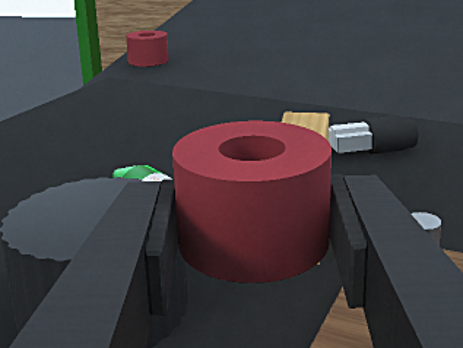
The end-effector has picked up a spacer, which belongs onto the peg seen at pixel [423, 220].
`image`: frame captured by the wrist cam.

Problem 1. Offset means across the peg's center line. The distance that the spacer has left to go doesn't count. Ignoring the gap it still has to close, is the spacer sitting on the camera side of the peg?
Yes
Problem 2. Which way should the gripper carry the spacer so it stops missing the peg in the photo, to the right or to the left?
It should carry it to the right.
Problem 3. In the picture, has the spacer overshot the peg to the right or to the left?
It has overshot to the left.
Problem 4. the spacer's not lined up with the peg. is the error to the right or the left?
to the left
